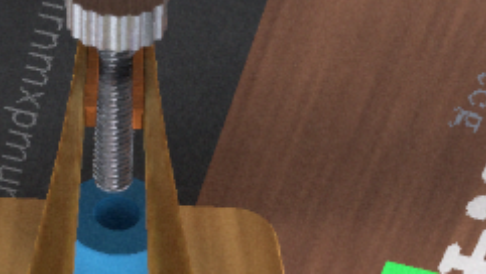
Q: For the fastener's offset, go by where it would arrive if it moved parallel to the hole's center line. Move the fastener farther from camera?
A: No

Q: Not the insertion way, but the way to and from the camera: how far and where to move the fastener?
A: 2.7 mm closer to the camera

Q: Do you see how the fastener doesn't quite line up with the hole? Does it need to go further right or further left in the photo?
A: It needs to go further right.

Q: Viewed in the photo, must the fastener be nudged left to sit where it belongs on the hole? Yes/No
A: No
